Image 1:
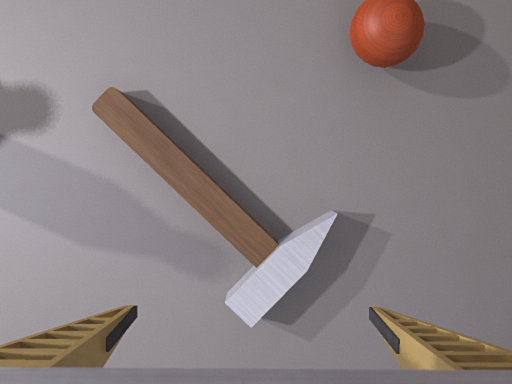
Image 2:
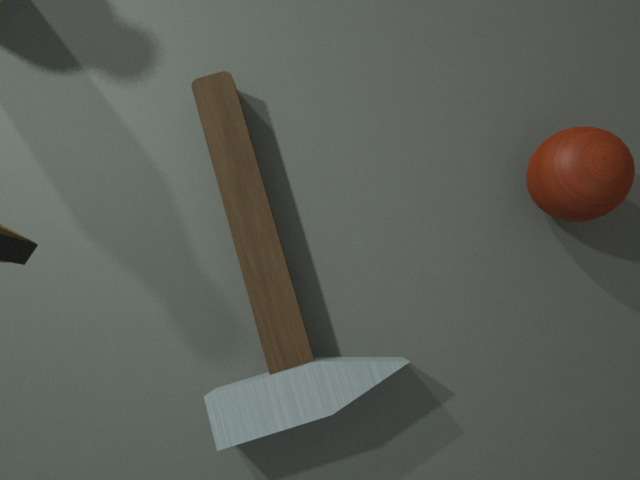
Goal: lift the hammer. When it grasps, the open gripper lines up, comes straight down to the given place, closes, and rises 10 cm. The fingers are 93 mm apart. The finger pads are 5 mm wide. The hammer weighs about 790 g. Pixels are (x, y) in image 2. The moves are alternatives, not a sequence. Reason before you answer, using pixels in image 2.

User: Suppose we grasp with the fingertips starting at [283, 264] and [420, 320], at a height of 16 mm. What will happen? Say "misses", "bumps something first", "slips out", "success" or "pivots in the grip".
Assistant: Way in: a finger hits the hammer at [283, 259].
Answer: bumps something first

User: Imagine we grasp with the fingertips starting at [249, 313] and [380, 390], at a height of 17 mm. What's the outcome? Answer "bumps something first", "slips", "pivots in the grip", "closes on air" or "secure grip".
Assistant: Way in: clear.
The fingers overlap it by 14 mm from their tips.
They meet a corner or a slope.
That's too steep for friction to hold.
Answer: slips
